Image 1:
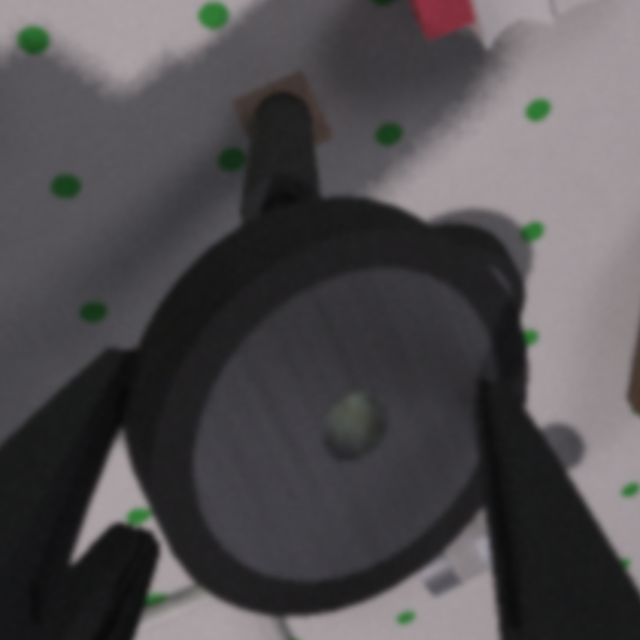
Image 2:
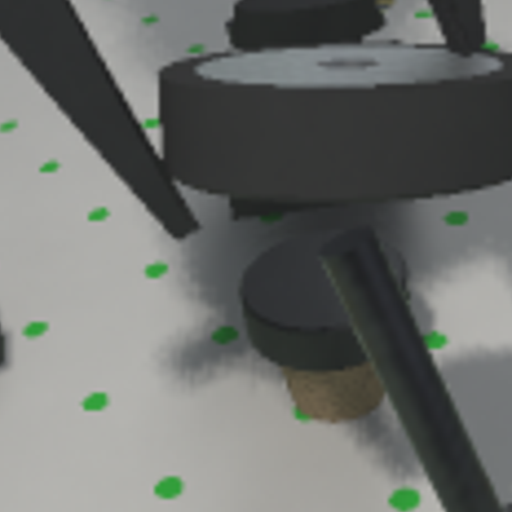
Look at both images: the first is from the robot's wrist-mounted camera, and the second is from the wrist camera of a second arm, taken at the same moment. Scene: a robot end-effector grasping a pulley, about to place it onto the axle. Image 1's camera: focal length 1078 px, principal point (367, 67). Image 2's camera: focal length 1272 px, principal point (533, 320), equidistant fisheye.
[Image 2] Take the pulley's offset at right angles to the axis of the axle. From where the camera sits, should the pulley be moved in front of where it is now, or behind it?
behind

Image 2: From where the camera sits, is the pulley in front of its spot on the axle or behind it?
in front

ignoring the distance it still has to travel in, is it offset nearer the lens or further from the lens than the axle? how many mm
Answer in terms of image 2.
nearer the lens, 1.9 mm

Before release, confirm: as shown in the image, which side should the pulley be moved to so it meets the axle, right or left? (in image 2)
Left

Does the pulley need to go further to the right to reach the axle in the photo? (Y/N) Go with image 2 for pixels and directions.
N

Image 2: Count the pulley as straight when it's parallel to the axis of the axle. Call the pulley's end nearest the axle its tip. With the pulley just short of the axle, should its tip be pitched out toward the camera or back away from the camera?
Back away from the camera

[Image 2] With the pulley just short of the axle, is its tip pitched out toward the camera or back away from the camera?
Out toward the camera

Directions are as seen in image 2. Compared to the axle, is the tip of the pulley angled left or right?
Left.
